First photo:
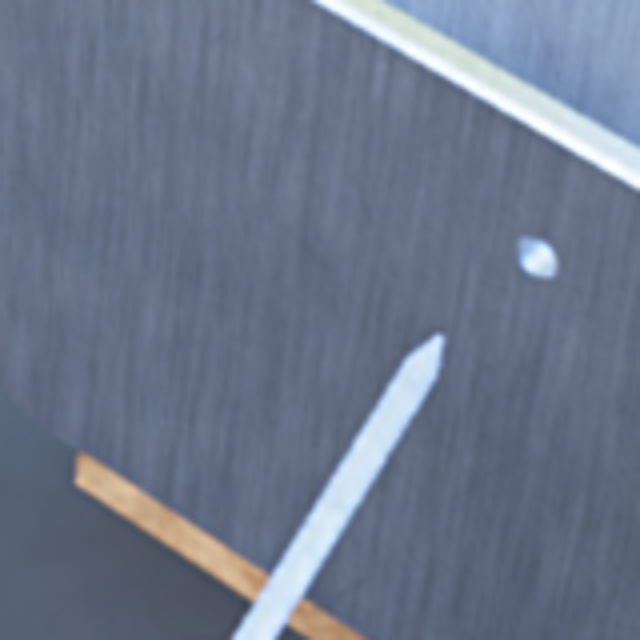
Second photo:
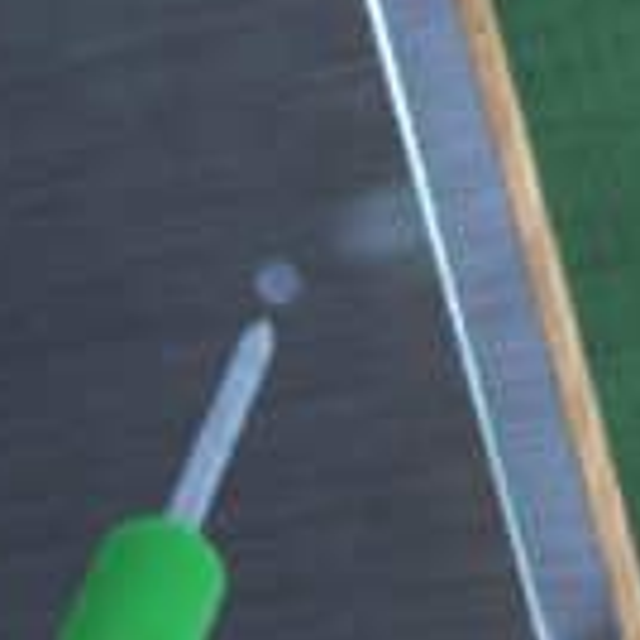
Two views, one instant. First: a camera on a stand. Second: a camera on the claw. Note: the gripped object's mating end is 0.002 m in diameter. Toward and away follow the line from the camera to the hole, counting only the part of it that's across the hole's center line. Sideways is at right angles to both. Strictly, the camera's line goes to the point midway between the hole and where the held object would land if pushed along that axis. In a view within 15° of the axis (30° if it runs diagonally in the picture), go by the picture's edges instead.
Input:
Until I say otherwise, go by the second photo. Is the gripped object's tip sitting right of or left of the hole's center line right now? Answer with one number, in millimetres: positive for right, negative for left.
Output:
2.1
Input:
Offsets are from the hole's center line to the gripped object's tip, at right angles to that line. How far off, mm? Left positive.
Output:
-2.1 mm
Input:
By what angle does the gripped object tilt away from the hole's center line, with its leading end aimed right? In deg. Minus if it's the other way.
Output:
-4
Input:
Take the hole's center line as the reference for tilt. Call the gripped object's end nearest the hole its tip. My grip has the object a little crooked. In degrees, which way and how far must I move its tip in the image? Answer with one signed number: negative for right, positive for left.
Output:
-4°
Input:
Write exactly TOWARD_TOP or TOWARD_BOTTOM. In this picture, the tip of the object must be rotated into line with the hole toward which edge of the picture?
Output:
TOWARD_BOTTOM
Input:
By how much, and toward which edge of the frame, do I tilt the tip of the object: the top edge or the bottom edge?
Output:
11° toward the bottom edge
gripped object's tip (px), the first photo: (440, 337)
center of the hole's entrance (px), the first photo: (536, 257)
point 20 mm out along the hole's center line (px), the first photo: (362, 432)
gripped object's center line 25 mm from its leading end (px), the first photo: (276, 602)
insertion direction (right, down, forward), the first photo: [0.66, -0.52, 0.54]
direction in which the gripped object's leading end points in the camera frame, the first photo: [0.50, -0.59, 0.63]
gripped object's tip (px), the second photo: (266, 322)
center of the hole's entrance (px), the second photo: (278, 282)
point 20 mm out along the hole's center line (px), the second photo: (203, 361)
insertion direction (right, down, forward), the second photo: [0.34, -0.20, 0.92]
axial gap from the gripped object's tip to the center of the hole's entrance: 11.7 mm
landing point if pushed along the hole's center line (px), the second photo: (307, 277)
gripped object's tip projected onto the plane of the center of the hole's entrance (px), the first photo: (541, 236)
